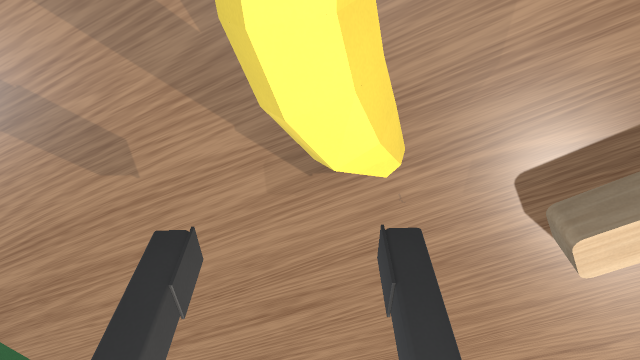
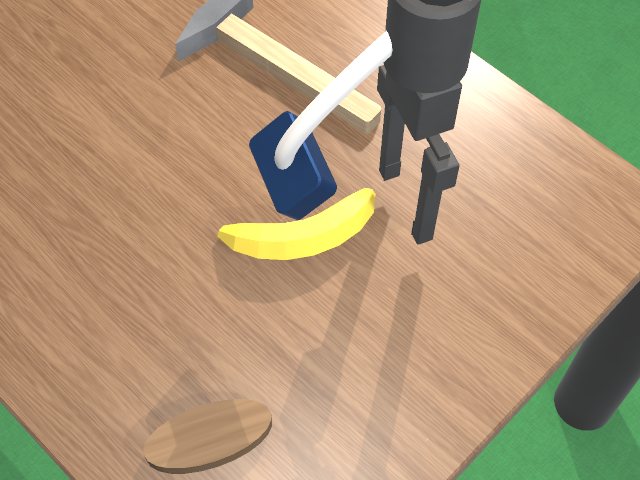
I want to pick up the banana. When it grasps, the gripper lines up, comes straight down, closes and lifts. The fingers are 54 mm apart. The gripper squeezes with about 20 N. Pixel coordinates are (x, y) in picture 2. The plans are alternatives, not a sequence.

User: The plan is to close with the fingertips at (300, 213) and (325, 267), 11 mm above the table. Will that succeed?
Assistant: Yes

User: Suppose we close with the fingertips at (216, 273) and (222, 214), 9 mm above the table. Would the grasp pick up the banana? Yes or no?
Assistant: No

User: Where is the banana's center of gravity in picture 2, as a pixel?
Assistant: (304, 230)

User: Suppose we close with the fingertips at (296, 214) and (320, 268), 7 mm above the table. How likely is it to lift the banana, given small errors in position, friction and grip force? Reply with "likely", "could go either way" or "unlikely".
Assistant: likely

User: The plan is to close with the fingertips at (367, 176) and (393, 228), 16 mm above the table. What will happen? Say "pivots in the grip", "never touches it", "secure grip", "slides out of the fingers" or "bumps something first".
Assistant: slides out of the fingers

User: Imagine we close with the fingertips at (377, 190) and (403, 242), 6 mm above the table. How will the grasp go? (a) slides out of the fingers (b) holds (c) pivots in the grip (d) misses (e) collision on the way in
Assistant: e
